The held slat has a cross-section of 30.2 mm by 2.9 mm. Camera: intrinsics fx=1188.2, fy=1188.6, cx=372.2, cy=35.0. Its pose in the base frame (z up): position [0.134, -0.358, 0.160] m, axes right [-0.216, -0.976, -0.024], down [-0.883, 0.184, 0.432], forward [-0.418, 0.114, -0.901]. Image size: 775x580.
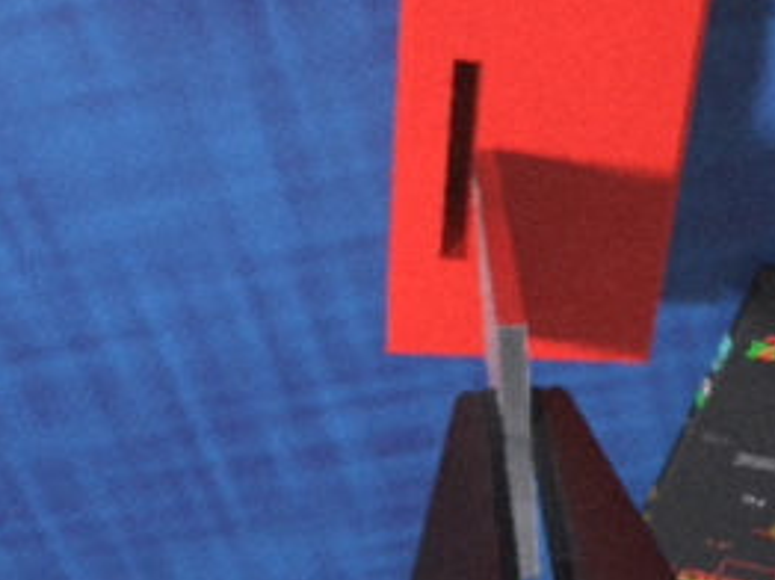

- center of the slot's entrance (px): (460, 164)
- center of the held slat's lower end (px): (489, 253)
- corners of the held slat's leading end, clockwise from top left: (471, 152), (493, 150), (505, 350), (485, 351)
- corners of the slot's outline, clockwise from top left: (453, 59), (484, 60), (468, 260), (439, 259)
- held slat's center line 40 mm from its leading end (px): (516, 437)
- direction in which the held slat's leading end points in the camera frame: [0.02, -0.30, 0.95]
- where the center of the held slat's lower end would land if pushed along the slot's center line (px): (487, 239)
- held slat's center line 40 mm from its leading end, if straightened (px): (513, 480)
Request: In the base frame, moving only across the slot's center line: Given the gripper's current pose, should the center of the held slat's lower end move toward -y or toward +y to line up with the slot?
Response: +y
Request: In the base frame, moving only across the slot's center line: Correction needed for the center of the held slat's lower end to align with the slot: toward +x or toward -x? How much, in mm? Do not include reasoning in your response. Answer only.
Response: +x, 12.7 mm
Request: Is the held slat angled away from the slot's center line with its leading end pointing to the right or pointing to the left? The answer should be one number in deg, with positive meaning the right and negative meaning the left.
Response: -1
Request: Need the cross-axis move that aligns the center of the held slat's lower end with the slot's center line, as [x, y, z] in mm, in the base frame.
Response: [12.7, 1.4, 0.0]
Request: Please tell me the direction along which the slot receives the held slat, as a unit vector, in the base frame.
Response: [0.00, 0.00, -1.00]
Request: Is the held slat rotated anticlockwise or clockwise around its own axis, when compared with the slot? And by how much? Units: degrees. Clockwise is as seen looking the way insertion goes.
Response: anticlockwise, 7 degrees
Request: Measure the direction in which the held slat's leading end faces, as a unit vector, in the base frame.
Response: [-0.14, 0.03, -0.99]
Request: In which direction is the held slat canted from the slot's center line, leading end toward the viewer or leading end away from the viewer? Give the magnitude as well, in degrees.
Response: away, 8 degrees
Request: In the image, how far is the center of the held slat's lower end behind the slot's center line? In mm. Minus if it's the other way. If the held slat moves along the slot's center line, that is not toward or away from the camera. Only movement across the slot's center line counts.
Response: 12.5
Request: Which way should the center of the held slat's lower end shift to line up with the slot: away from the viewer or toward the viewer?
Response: toward
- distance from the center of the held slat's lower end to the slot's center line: 12.8 mm
